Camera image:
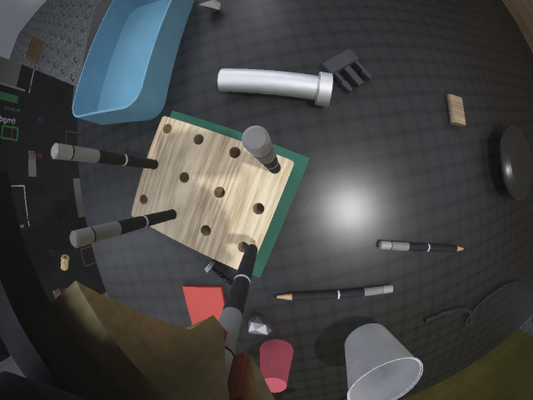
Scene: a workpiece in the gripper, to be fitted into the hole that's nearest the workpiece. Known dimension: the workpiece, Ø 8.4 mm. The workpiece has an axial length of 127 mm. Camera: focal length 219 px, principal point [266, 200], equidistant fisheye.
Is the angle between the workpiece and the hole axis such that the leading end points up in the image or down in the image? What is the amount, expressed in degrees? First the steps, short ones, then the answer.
Leading end at [254, 240]
50 mm back along its center line: [246, 268]
If it were straight, that would be at [241, 261]
The difference has a component of 6.6 px down in the image
At about 1.64 px/mm, that's 6.6 / 1.64 = 4.0 mm
Its rear end leans asin(4.0 / 50) = 5° that way, so its leading end points up in the image
So: Up, 5 degrees

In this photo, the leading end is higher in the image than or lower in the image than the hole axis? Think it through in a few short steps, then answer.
Leading end at [254, 240], hole at [243, 247]
Gap along the axis ≈ 0.7 mm
Pushed straight in, it lands at [254, 240]
Its miss has a component of 7.2 px up in the image
Scale that way ≈ 1.22 px/mm
Offset = 7.2 / 1.22 = 5.9 mm
So: Higher

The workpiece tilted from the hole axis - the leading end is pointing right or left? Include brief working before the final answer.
Leading end at [254, 240]
50 mm back along its center line: [246, 268]
If it were straight, that would be at [241, 261]
The difference has a component of 4.3 px right
At about 1.74 px/mm, that's 4.3 / 1.74 = 2.5 mm
Its rear end leans asin(2.5 / 50) = 3° that way, so its leading end points left
So: Left

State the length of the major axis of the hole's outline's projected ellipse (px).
11 px

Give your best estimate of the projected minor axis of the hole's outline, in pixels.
11 px

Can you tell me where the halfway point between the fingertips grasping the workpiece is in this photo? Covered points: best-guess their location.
[223, 347]

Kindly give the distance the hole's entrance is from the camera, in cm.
17.6 cm

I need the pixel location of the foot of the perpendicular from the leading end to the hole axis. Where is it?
[242, 247]

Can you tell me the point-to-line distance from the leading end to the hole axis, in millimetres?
11.0 mm
